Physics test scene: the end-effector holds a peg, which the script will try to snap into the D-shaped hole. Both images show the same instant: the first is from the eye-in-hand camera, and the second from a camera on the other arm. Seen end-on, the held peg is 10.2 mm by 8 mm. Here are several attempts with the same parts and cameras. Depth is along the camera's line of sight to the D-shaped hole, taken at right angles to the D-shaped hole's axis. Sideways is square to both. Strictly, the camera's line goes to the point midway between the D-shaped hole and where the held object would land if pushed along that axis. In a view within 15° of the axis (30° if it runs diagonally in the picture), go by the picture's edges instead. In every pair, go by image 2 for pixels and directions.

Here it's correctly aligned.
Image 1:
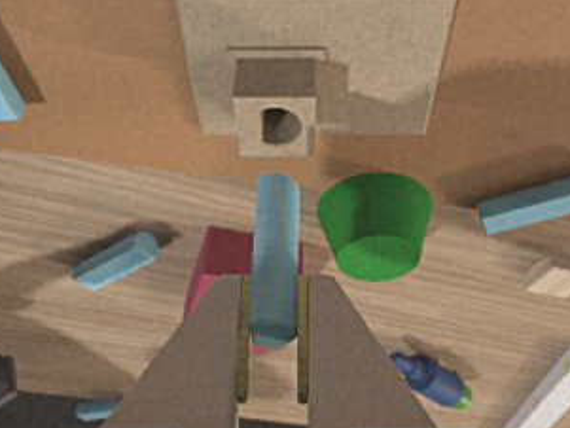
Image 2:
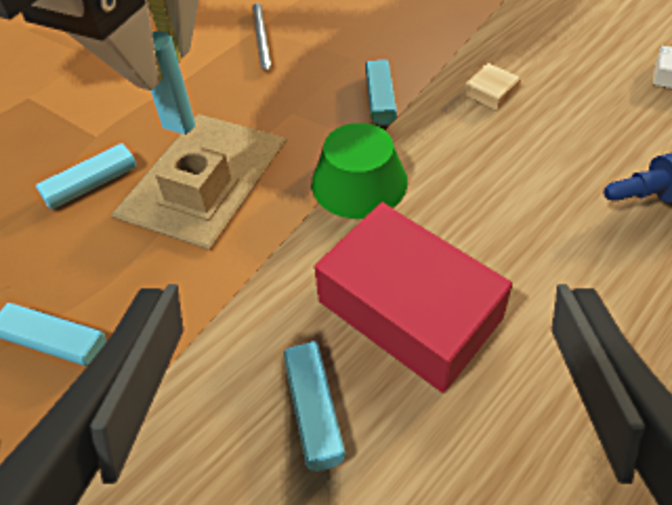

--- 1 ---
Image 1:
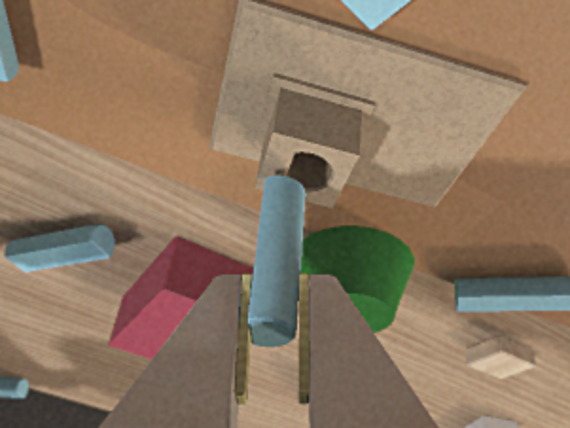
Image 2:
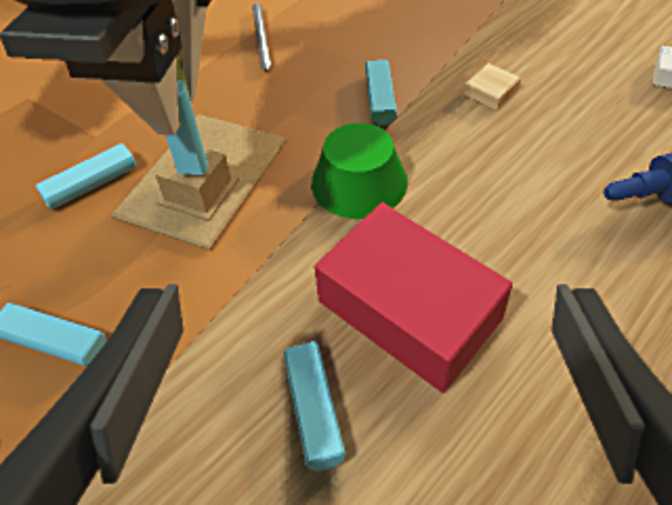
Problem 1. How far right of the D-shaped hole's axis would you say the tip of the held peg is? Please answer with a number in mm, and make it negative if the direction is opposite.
0.4
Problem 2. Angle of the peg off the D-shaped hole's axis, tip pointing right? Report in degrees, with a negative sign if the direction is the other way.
0
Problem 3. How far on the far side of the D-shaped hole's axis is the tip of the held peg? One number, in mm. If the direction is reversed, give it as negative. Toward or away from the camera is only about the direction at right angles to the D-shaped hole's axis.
-5.5
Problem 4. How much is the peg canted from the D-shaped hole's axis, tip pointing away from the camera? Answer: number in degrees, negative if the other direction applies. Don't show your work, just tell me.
-3
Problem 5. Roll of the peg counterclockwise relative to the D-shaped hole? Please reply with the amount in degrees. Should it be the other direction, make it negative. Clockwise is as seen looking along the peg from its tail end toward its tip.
16
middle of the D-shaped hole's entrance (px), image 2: x=190, y=164
